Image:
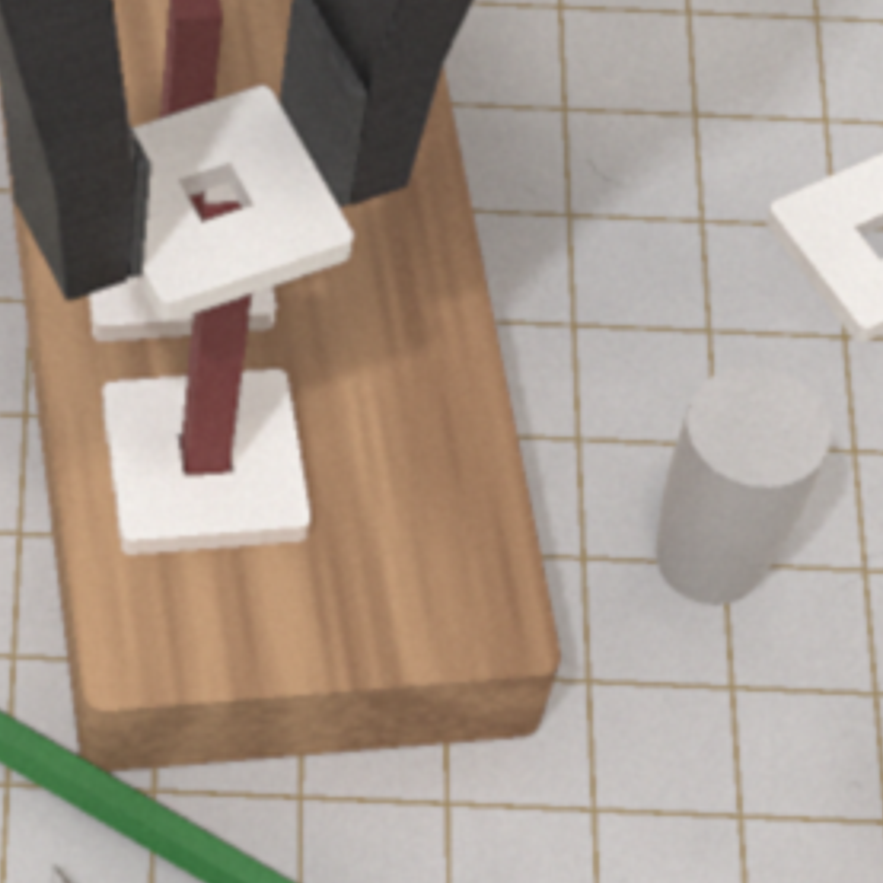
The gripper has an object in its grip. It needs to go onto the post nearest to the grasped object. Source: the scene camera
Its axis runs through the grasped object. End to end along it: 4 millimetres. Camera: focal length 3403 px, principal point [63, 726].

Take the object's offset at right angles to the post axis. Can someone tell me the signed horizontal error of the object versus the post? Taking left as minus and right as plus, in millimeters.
-2.3 mm
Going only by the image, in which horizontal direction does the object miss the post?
Leftward
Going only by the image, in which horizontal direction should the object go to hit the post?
Rightward
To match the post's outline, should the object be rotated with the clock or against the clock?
with
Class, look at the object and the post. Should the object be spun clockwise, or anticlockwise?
clockwise
